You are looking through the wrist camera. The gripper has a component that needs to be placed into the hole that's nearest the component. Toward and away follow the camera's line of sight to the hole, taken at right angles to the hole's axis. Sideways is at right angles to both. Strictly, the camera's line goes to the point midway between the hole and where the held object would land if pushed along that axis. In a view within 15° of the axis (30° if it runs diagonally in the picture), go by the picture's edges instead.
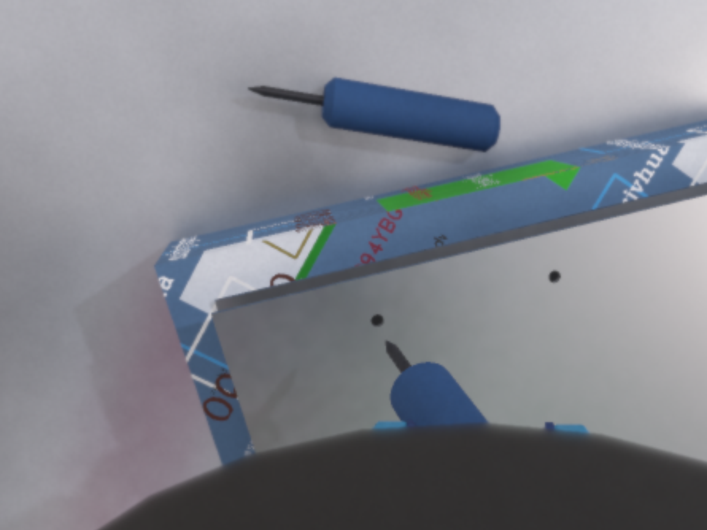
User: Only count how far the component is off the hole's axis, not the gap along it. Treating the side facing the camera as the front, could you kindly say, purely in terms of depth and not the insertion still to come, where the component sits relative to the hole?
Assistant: In front of it

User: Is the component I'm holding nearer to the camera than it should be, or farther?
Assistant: It's nearer than it should be.

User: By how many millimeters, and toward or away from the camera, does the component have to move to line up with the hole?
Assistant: 1.8 mm away from the camera.

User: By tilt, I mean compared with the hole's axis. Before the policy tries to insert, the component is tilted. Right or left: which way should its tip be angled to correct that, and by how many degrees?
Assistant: Right, 6 degrees

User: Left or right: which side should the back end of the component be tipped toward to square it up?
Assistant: Left

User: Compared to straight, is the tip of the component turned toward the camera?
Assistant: Yes
